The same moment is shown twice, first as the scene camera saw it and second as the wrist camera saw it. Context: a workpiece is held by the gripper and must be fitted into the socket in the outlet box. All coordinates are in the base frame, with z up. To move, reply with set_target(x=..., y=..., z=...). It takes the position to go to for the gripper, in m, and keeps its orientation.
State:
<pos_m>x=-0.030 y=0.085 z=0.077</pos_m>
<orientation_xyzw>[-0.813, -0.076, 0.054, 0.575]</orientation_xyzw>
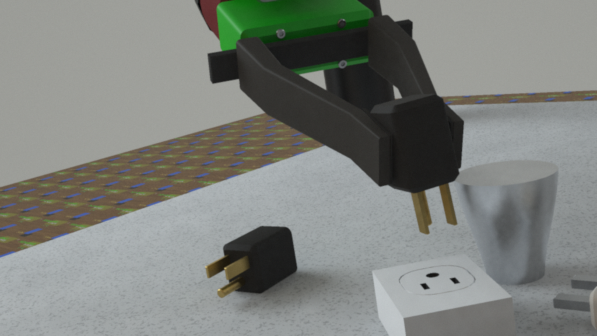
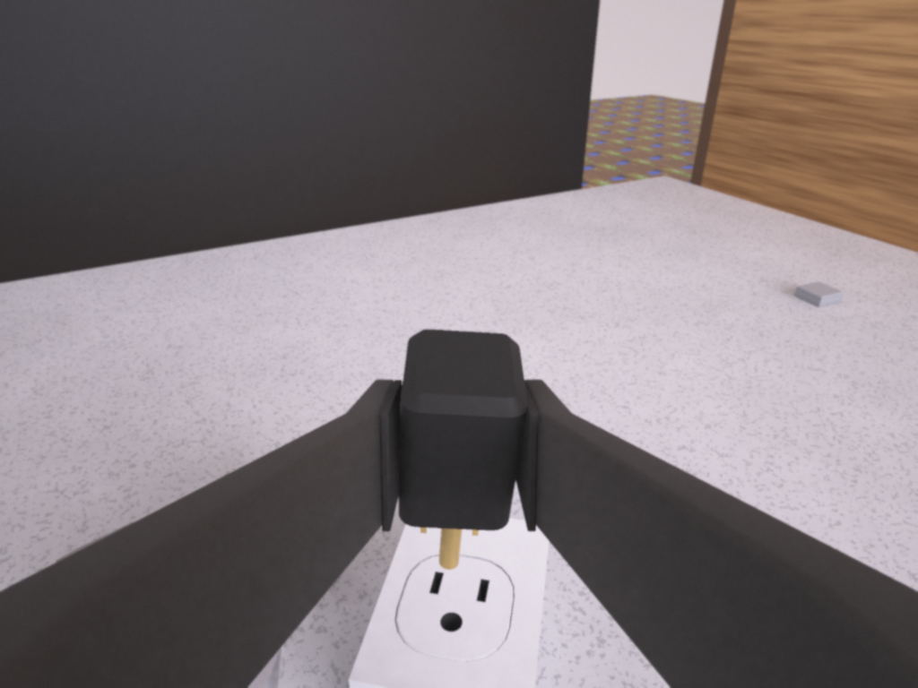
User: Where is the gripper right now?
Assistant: x=-0.030 y=0.085 z=0.077
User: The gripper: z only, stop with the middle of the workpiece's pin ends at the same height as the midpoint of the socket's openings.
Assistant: set_target(x=-0.030, y=0.085, z=0.055)
